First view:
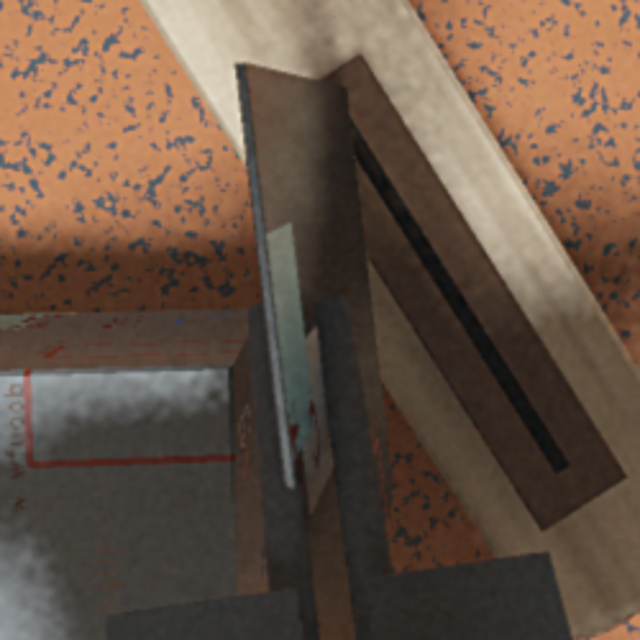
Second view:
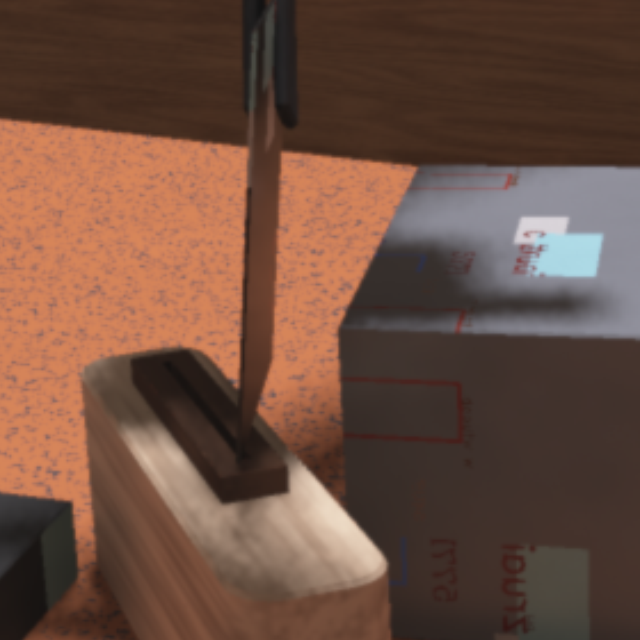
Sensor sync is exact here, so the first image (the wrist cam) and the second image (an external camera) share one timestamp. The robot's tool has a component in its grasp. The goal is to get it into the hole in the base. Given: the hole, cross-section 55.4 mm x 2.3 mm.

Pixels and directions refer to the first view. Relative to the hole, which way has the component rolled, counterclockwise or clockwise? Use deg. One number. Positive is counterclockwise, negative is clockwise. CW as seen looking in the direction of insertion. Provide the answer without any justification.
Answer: -26
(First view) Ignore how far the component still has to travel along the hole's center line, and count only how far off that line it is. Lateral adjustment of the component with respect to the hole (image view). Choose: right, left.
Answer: Right
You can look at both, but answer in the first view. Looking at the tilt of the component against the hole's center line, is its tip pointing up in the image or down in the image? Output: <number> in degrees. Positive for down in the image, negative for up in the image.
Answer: -1
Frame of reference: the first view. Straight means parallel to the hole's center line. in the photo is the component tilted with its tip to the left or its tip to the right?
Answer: right
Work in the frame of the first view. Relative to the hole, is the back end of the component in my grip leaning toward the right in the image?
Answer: No
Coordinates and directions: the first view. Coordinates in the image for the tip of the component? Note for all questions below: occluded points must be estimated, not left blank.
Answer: (367, 292)
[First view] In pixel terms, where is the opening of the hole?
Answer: (452, 295)
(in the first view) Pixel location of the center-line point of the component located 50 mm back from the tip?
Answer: (328, 346)
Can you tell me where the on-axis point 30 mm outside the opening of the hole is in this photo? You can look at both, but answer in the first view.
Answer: (470, 318)
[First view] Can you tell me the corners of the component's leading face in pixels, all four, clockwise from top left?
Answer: (341, 98), (348, 97), (393, 484), (386, 485)
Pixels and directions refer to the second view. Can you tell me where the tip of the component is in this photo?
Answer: (255, 409)
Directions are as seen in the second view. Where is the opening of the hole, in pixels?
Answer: (203, 407)
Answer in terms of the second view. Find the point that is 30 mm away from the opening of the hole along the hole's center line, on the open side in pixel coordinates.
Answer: (194, 271)
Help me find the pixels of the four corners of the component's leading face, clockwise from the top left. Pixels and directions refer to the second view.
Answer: (267, 363), (271, 363), (241, 461), (236, 460)
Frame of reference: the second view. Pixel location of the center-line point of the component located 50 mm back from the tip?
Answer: (264, 177)
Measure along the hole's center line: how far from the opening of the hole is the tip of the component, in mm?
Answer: 0.4 mm
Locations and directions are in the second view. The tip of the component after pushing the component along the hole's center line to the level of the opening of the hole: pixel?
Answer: (255, 410)
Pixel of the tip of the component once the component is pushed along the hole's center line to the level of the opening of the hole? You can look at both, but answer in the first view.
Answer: (367, 292)
